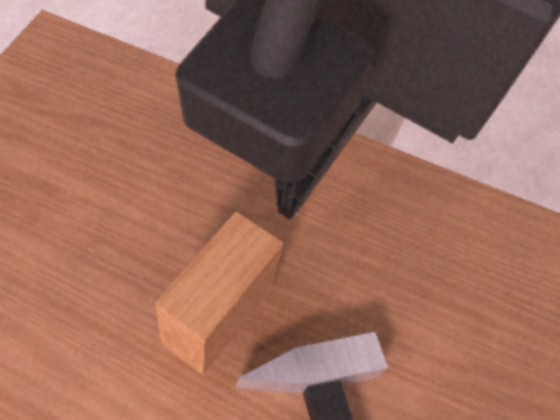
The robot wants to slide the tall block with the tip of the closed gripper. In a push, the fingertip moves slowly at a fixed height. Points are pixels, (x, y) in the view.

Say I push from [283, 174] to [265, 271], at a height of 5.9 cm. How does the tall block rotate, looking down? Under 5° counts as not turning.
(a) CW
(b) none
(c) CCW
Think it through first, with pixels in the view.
In the view, it goes mostly down.
The center of mass is at [218, 296]. Projected to the push's height, it's at [220, 276].
The push's line passes right of the center of mass.
Pushing down, right of the center of mass, turns it clockwise.
Answer: a
